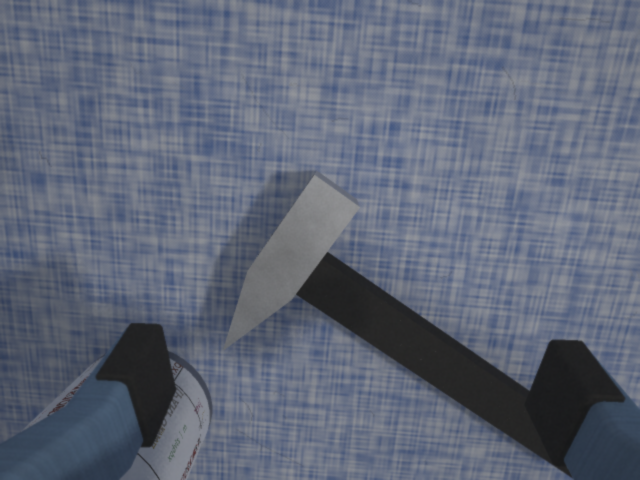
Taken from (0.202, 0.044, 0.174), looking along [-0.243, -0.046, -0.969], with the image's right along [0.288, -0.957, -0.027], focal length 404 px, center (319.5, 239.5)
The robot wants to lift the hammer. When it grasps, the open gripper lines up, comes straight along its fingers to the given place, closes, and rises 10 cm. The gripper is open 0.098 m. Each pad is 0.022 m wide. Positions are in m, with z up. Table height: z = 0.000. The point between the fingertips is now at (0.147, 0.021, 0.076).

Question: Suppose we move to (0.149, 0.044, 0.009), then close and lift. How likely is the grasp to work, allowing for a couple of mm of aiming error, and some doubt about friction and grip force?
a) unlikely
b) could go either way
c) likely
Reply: b

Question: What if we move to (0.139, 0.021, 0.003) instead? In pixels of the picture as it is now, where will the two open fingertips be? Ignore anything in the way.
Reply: (230, 286) and (447, 294)

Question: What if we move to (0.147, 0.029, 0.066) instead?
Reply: (156, 333) and (492, 347)

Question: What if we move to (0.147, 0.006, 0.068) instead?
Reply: (232, 358) and (572, 372)

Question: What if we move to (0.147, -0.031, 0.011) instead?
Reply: (346, 312) and (575, 321)

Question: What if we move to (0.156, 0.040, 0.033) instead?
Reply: (170, 261) and (438, 270)
